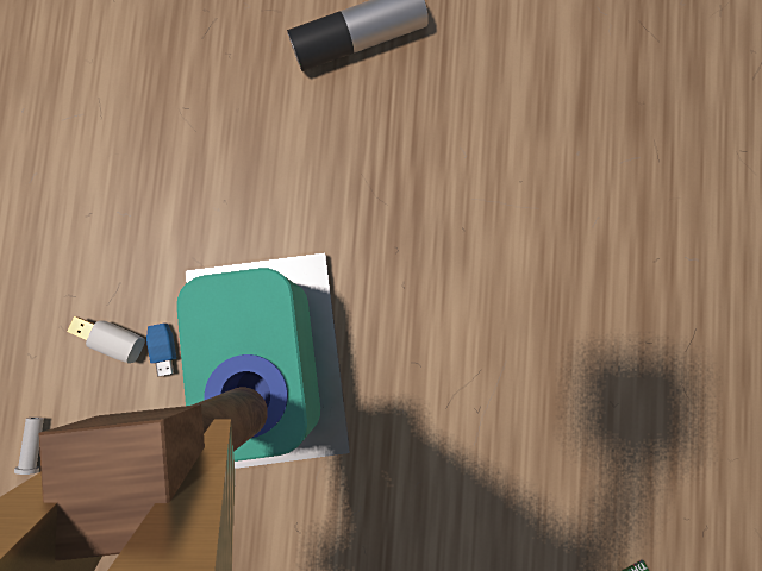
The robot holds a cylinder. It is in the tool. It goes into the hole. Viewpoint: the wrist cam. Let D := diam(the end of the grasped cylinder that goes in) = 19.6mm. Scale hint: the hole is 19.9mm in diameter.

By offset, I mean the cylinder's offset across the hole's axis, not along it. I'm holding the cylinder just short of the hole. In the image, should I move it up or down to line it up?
up
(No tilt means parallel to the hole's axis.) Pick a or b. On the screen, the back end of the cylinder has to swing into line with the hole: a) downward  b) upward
b
